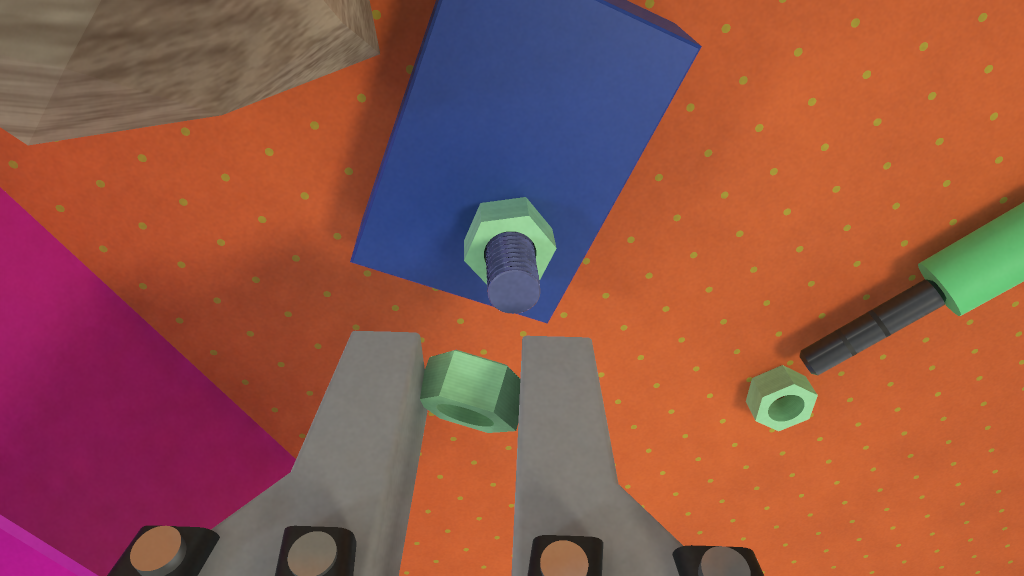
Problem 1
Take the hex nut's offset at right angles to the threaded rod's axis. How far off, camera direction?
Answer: 8.2 mm too far from the camera.

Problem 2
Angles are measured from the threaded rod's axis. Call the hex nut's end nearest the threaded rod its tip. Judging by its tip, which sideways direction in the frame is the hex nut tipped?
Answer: Right

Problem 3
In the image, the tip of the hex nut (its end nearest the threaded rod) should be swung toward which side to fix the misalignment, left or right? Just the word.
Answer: left

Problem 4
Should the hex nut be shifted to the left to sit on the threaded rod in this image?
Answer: No

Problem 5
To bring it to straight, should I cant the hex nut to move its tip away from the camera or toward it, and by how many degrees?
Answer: Tip away from the camera, 30°

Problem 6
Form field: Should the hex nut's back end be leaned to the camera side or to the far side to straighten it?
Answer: The back end should be leaned 30° to the camera side.
